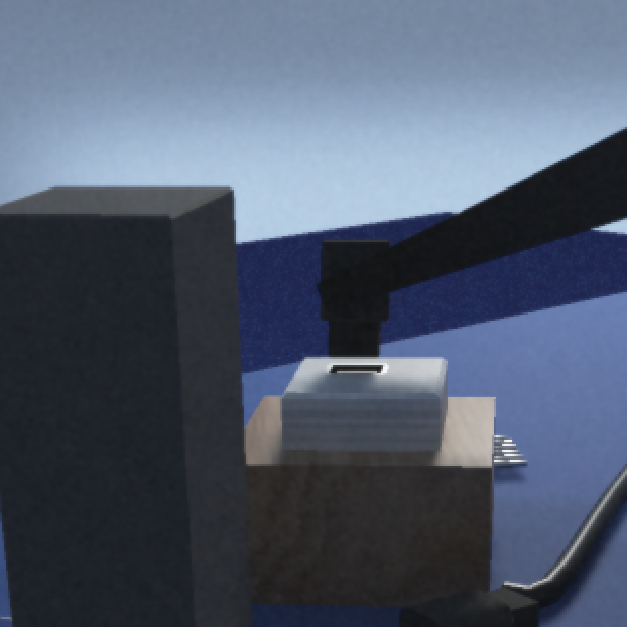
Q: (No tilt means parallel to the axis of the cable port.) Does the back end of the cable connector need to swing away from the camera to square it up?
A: No

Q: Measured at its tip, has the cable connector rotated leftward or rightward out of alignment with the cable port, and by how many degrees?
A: Leftward, 2°
